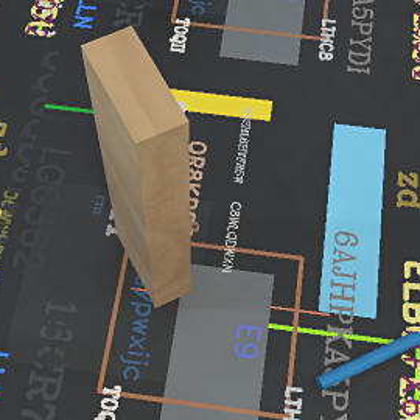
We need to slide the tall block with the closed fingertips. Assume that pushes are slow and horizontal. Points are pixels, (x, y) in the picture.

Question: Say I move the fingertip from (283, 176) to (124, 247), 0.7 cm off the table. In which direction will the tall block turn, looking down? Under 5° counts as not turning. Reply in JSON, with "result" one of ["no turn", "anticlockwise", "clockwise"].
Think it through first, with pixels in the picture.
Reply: In the picture, it goes mostly left.
The center of mass is at (145, 189). Projected to the push's height, it's at (152, 253).
The push's line passes above the center of mass.
Pushing left, above the center of mass, turns it counterclockwise.
Answer: {"result": "anticlockwise"}
